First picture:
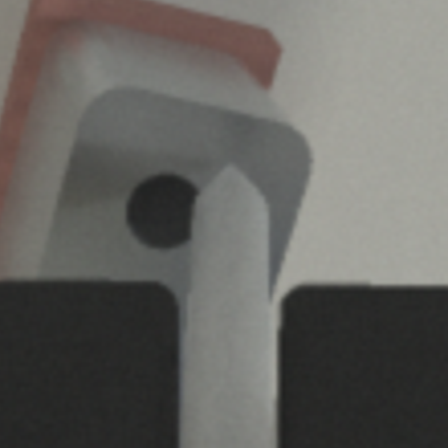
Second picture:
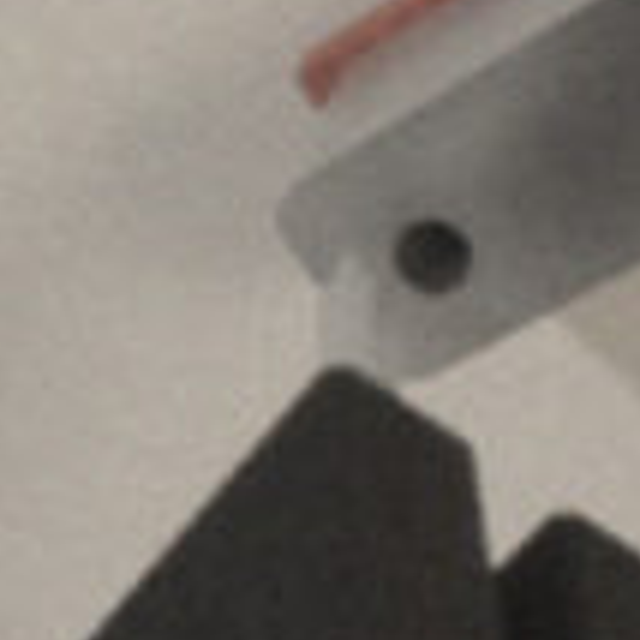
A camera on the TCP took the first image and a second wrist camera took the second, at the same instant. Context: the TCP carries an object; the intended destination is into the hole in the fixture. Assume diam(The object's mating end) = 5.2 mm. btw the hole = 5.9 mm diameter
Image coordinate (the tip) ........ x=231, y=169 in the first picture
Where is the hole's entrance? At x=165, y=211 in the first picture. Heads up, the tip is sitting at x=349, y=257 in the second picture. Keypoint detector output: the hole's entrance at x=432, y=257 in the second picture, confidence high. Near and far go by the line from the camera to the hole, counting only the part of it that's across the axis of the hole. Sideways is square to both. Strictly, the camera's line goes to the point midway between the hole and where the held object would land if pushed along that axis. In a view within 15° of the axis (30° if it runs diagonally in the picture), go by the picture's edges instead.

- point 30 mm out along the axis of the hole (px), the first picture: x=245, y=361
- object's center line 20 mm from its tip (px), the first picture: x=228, y=291
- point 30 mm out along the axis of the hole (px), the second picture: x=355, y=476
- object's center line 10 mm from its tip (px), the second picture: x=355, y=327
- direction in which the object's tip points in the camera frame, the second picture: [-0.02, -0.62, 0.79]
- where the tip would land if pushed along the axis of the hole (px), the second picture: x=352, y=249
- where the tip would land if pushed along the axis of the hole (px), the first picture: x=227, y=164
